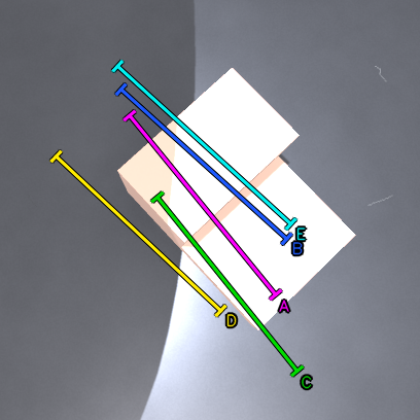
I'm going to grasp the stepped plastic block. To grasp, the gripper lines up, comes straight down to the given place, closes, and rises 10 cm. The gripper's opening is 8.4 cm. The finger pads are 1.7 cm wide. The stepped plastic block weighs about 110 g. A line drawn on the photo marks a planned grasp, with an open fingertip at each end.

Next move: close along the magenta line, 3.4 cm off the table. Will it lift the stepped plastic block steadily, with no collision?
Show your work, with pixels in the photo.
Open fingertips: (129, 115) and (275, 294)
Way in: clear.
The fingers overlap it by 1.3 cm from their tips.
Width at the pads: 3.4 cm
Once gripped, the pads press on it about 5° from head-on.
Weight: about 110 g
Center of mass: (222, 190), 1.7 cm horizontally from the middle of where it's gripped
The pads can hold that.
Answer: Yes
